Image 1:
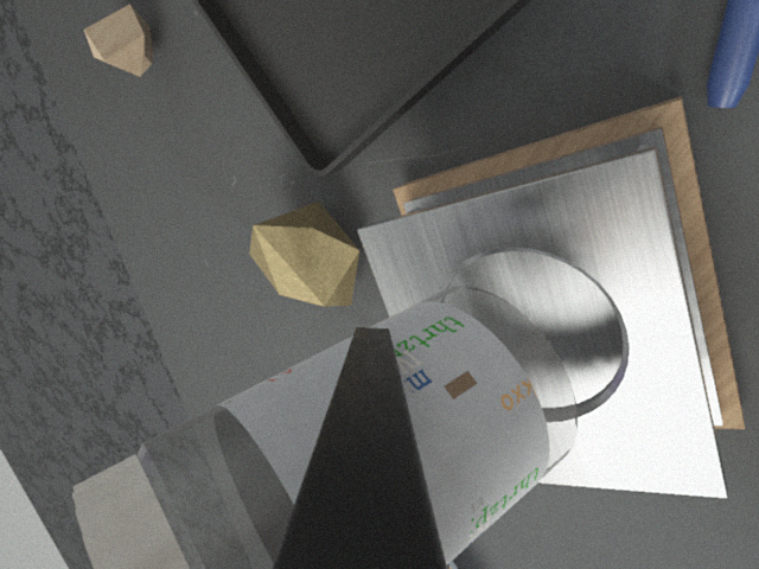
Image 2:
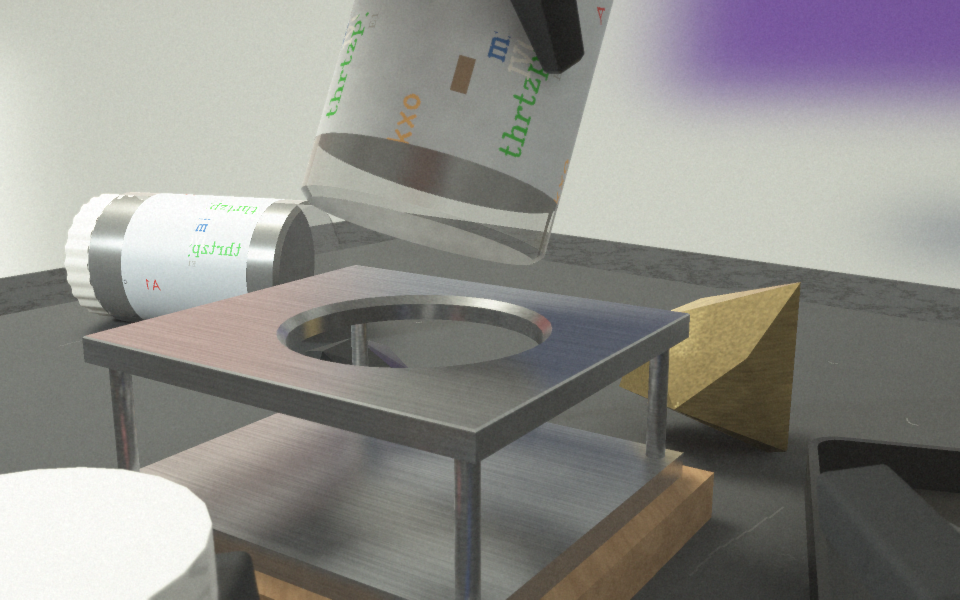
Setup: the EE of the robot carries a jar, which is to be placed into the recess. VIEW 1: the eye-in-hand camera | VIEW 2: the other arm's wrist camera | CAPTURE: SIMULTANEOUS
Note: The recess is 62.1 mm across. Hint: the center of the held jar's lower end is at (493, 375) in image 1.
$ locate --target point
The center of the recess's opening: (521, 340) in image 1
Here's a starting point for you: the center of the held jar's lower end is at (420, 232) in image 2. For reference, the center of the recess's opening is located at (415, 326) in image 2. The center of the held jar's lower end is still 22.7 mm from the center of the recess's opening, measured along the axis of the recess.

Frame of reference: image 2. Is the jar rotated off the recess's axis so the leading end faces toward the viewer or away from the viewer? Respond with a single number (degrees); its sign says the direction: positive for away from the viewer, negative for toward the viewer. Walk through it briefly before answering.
If it were straight, the jar would be seen about 80° from end-on
It's seen about 96° from end-on
Its rear end leans 96 - 80 = 16° away from the viewer, so its leading end points toward the viewer
Answer: -16
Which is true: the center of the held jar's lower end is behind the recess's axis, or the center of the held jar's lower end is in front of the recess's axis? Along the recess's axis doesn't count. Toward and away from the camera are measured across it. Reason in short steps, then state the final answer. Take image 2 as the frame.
Image 2: leading end at (420, 232), recess at (415, 326)
Image 1: leading end at (493, 375), recess at (521, 340)
Let g be the gap along the axis, d the offset away from image 2's camera, and s the offset to the right in image 2
s ≈ 1.7 mm
In image 2 it looks 22.4 mm out along the axis: 0.96 g + 0.26 d = 22.4
In image 1 it looks 13.4 mm out along the axis: 0.54 g + 0.82 d - 0.19 s = 13.4
Solving: g = 22.9 mm, d = 1.7 mm
Answer: behind
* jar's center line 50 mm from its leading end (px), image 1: (362, 463)
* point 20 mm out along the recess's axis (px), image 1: (503, 370)
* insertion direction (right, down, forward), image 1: [0.49, -0.39, 0.78]
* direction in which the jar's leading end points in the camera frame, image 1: [0.78, -0.36, 0.51]
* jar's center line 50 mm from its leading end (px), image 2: (475, 34)
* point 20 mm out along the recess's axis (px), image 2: (414, 245)
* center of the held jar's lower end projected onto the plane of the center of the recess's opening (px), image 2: (422, 324)
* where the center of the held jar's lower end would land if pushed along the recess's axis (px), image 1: (513, 339)
